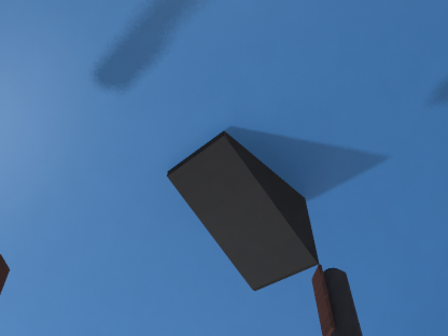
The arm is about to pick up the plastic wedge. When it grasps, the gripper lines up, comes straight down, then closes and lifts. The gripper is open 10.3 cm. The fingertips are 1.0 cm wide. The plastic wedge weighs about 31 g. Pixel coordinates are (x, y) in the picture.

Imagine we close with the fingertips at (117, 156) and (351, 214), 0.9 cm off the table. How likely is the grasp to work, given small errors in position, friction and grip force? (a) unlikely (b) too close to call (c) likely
a
